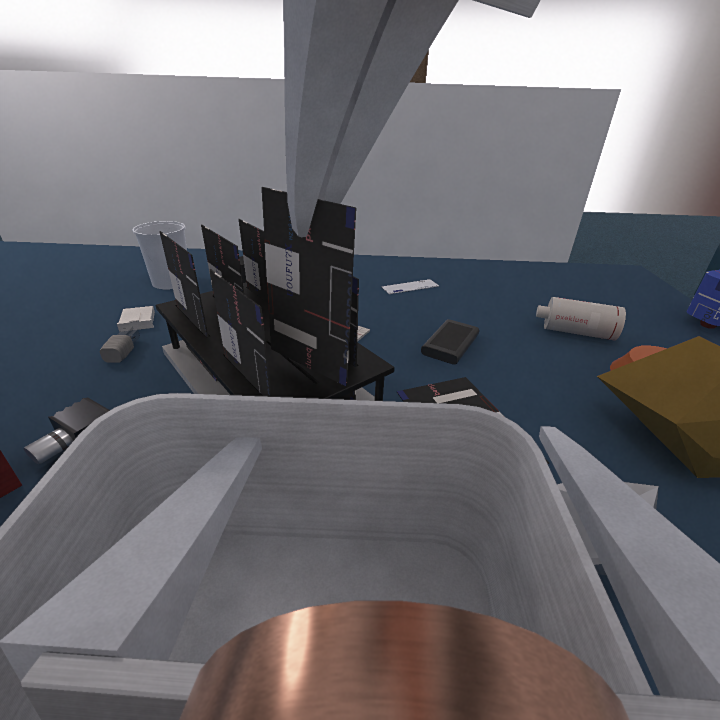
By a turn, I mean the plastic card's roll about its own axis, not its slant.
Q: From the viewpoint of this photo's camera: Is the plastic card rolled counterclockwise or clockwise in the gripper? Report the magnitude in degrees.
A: Counterclockwise, 14.0 degrees

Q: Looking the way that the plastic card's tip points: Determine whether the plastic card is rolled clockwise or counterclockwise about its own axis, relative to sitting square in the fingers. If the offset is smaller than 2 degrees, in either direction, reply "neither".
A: Counterclockwise
